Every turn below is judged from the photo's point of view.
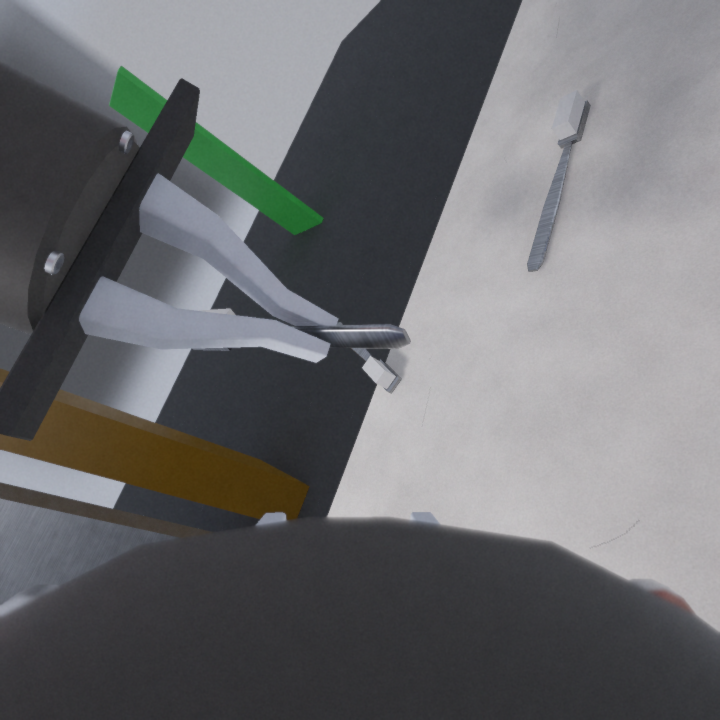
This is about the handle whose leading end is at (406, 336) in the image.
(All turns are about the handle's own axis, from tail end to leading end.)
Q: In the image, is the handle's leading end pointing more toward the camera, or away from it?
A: toward

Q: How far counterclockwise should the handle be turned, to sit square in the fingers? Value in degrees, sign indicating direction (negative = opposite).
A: 17

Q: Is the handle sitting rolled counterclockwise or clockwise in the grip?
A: clockwise
